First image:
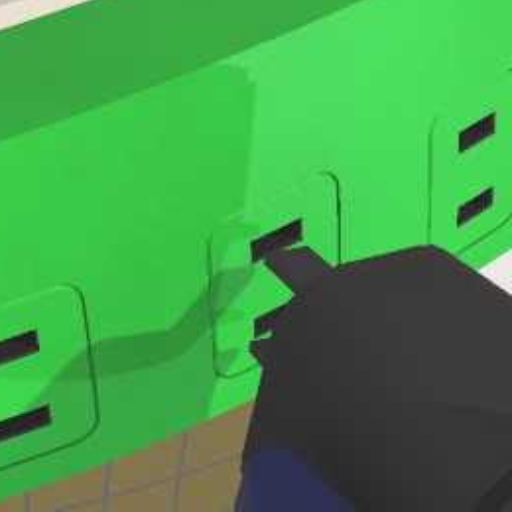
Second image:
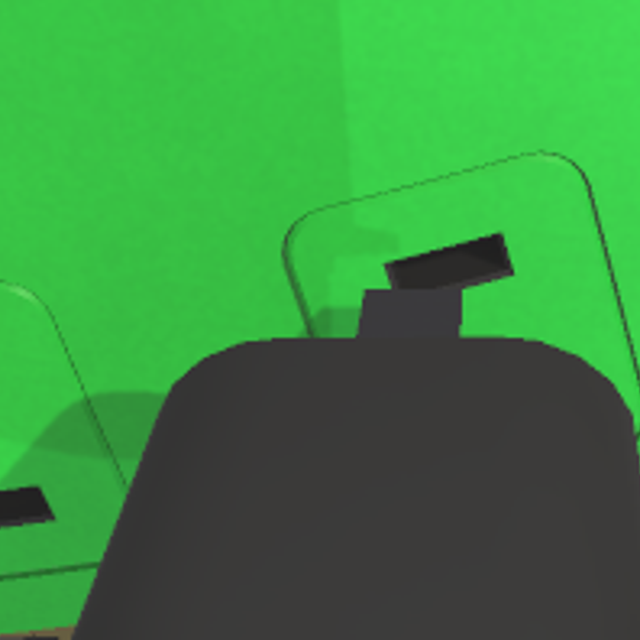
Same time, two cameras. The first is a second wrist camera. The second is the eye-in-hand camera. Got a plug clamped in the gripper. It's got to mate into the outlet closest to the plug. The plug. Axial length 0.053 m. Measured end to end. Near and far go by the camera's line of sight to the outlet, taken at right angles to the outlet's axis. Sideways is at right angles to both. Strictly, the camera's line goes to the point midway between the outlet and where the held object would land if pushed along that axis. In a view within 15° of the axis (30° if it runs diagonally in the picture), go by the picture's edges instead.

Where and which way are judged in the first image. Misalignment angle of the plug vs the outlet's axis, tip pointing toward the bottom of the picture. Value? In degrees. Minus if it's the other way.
-2
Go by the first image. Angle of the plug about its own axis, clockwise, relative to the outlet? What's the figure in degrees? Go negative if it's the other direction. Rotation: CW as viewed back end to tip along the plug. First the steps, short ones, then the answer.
Across its tip, its midline runs from x=267, y=345 to x=285, y=248
Matched to the outlet, that would run from x=278, y=341 to x=274, y=251
So it's rolled about 13° clockwise
=> 13
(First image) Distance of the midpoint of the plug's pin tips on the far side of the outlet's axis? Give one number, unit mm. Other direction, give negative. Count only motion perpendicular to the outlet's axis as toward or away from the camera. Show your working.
The first image: tip at x=276, y=298, outlet at x=278, y=280
The second image: tip at x=417, y=376, outlet at x=472, y=342
Let g be the gap along the axis, d the offset away from the first image's camera, and s the offset downward in the first image
s ≈ 1.9 mm
In the first image it looks 1.4 mm out along the axis: 0.72 g + 0.7 d - 0.01 s = 1.4
In the second image it looks -4.0 mm across the axis (right is positive): 0.69 d - 0.72 s = -4.0
Solving: g = 5.7 mm, d = -3.8 mm
=> -3.8
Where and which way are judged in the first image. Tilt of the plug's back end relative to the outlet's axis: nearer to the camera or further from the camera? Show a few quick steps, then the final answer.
Tip at x=276, y=298
30 mm back along its center line: x=400, y=425
If it were straight, that would be at x=417, y=422
The difference has a component of 10.3 px nearer to the camera
At about 4.56 px/mm, that's 10.3 / 4.56 = 2.3 mm
Its back end leans asin(2.3 / 30) = 4° that way, so its tip points further from the camera
=> Nearer
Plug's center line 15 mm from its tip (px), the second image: x=404, y=510
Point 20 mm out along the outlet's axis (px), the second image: x=496, y=515
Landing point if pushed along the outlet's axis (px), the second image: x=414, y=334
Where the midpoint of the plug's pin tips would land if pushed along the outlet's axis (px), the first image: x=255, y=279
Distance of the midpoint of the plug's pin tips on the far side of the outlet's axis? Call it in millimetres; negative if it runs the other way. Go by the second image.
-1.3
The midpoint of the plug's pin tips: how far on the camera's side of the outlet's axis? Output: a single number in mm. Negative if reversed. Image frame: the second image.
1.3
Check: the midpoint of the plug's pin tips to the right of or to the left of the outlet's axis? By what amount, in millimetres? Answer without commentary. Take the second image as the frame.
Left, 4.0 mm
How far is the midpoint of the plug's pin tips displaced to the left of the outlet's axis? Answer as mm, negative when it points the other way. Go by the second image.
4.0
